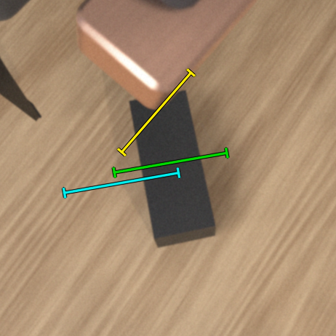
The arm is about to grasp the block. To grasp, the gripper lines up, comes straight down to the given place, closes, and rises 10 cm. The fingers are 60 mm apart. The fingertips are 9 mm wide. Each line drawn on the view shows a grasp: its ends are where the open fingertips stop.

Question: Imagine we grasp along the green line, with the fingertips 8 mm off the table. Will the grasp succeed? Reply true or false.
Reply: true
